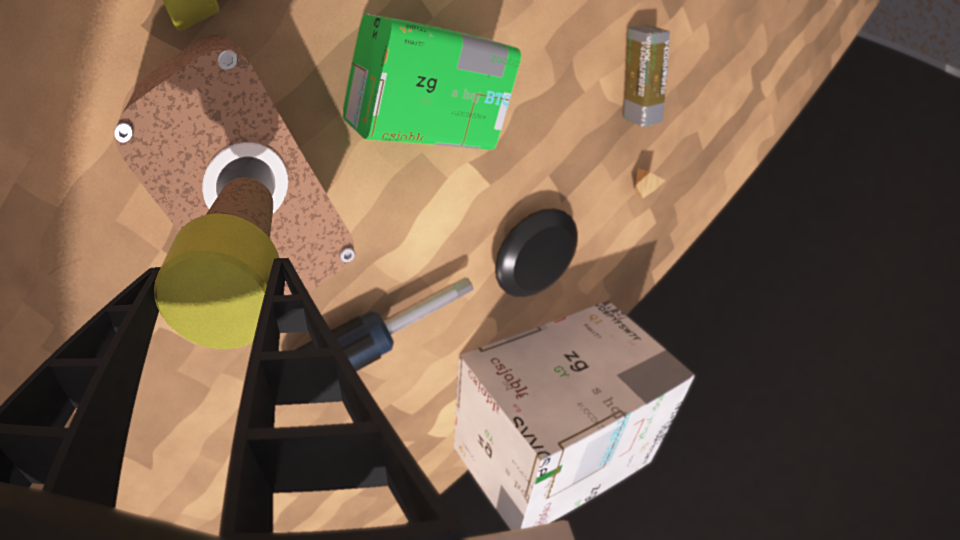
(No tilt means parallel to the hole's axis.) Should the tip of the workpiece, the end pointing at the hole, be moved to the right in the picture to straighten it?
No
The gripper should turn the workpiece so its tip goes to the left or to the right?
So the tip goes to the left.
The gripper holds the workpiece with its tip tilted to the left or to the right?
The tip is tilted to the right.
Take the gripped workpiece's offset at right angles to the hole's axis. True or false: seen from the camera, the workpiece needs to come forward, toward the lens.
False
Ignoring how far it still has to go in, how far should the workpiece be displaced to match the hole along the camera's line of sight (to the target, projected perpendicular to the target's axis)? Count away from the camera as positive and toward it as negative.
+4.7 mm
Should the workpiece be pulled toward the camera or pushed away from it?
pushed
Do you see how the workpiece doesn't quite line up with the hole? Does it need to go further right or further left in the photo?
It needs to go further right.
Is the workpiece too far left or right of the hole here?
left
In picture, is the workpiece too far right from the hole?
No
